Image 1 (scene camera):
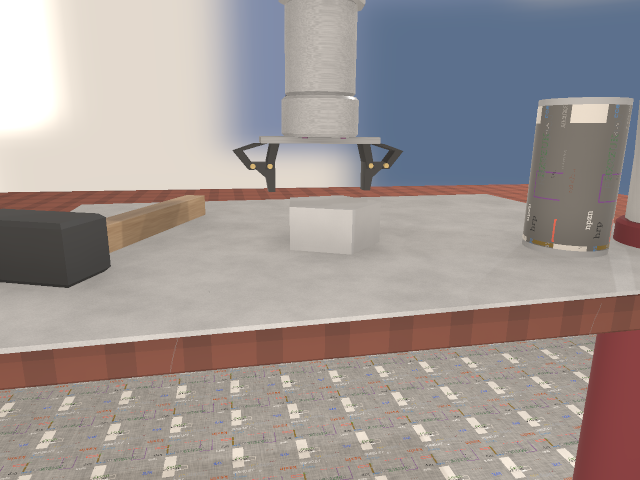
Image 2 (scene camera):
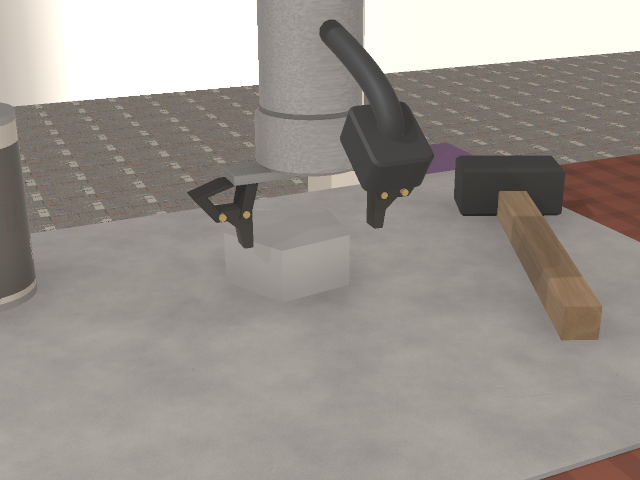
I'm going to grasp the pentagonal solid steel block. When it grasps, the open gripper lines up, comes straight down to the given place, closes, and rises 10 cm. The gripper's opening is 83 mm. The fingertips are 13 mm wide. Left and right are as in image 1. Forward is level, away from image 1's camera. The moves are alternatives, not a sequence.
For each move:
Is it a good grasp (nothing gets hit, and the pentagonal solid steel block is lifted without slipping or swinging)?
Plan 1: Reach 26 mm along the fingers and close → No
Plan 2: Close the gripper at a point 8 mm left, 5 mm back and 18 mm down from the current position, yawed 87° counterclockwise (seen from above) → No
